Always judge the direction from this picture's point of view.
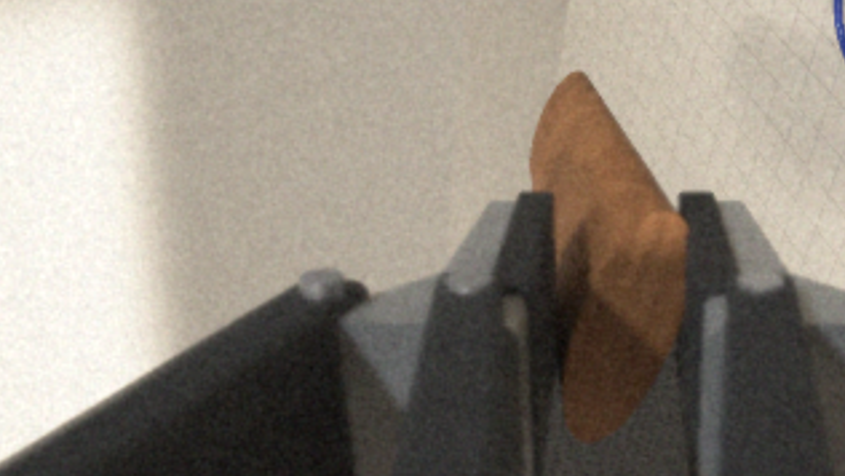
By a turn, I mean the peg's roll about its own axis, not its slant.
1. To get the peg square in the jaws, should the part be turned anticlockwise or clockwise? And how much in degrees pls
anticlockwise, 20 degrees
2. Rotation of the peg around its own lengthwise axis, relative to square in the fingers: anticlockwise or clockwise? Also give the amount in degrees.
clockwise, 20 degrees
